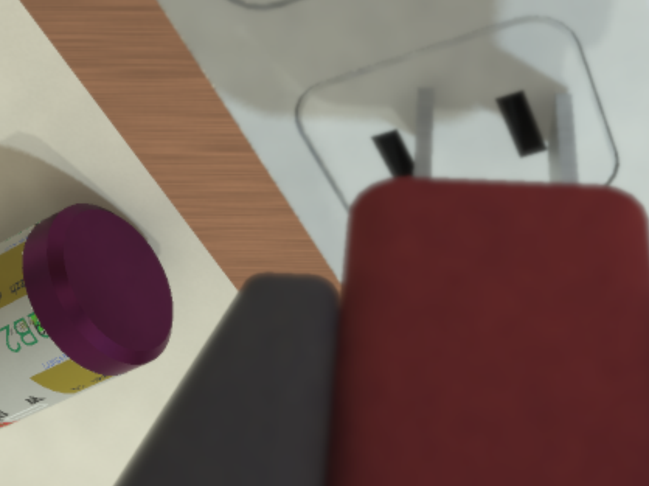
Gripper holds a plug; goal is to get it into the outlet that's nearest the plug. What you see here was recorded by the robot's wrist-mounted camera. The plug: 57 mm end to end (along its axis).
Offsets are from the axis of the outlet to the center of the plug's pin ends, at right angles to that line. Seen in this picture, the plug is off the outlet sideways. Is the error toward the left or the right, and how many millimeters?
Toward the right, 3 mm
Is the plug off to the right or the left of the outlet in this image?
The right
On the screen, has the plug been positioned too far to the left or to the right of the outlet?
It has been positioned too far to the right.
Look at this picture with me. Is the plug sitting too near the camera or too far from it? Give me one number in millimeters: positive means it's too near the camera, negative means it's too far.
+3 mm
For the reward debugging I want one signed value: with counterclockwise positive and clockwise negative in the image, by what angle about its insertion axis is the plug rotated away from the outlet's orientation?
-24°
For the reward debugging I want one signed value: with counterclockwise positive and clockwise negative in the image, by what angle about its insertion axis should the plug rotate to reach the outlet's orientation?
24°
